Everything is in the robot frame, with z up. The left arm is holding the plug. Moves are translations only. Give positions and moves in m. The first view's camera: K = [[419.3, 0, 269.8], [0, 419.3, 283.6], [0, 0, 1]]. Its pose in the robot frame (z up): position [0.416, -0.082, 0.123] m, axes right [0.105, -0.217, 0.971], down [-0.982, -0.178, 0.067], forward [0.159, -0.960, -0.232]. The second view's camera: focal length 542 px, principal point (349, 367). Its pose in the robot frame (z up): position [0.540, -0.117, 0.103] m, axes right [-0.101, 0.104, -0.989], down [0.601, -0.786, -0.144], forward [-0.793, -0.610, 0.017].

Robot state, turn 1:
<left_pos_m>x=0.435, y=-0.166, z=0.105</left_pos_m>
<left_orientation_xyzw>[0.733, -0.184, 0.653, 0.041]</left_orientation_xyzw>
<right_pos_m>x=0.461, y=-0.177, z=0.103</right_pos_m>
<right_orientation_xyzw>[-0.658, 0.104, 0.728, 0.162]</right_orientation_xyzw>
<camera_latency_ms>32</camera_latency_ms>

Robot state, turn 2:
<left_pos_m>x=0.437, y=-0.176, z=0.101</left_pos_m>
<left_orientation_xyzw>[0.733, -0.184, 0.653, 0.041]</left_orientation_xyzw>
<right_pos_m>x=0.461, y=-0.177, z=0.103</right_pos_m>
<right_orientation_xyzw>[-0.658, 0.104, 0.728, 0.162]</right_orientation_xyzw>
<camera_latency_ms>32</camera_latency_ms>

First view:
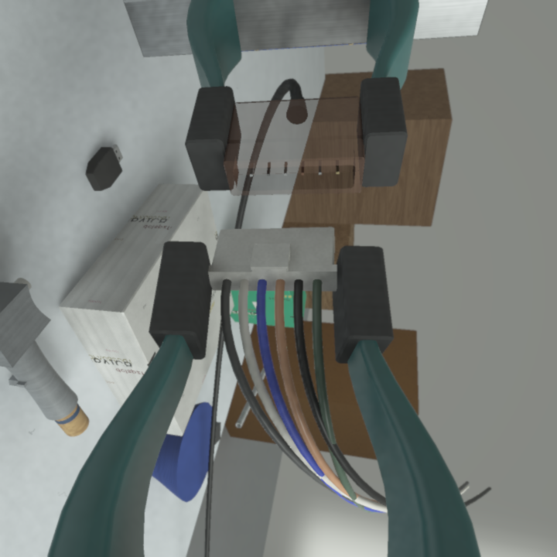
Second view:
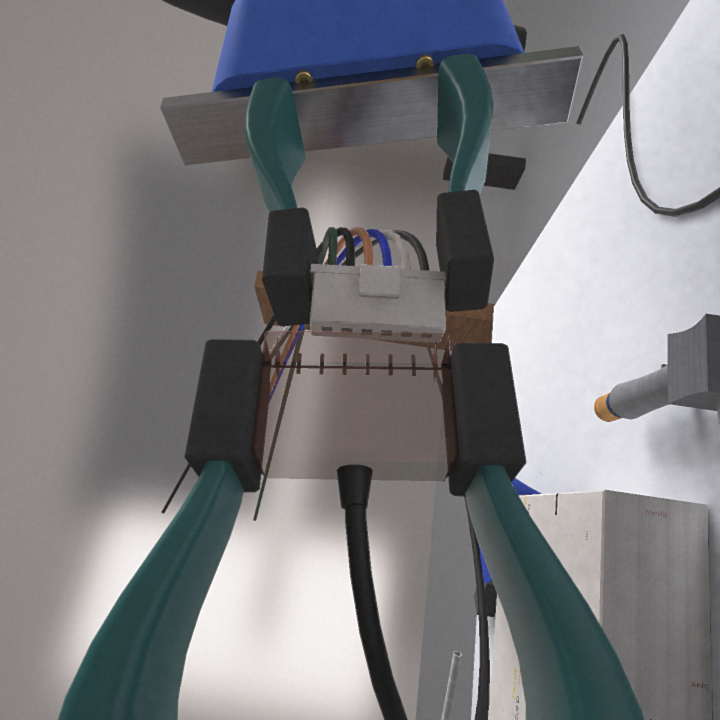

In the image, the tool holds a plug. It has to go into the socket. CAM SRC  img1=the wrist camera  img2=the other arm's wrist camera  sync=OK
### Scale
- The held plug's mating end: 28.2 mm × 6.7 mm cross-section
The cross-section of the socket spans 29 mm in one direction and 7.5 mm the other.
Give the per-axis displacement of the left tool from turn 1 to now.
x=0.002, y=-0.010, z=-0.004
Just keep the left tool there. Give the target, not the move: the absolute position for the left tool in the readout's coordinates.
x=0.437, y=-0.176, z=0.101
